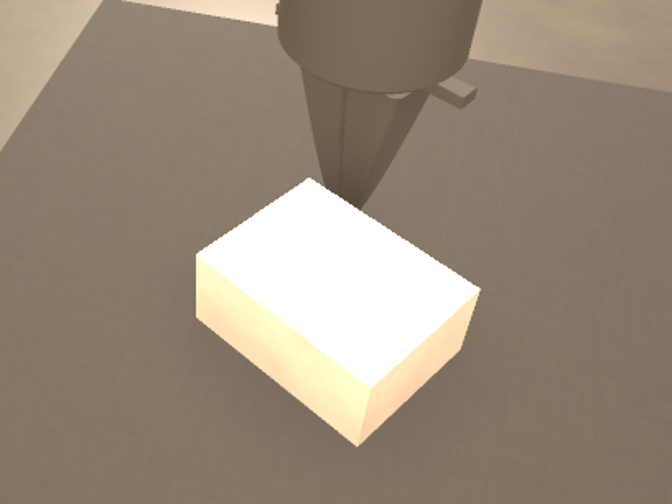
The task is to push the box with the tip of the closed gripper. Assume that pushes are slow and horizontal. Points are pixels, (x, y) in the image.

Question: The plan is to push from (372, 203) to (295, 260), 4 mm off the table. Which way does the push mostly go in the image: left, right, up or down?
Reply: left

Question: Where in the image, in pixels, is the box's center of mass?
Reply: (331, 303)

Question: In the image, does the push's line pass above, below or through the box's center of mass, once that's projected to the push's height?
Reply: Above it

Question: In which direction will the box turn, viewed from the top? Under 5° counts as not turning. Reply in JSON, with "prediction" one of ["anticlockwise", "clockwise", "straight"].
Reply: {"prediction": "anticlockwise"}
